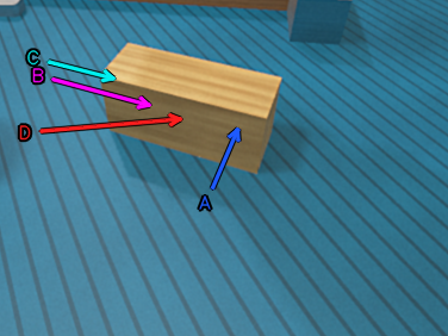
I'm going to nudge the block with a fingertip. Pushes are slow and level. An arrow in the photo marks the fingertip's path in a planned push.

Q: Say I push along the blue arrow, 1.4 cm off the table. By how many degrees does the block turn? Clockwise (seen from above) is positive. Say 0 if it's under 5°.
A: -25
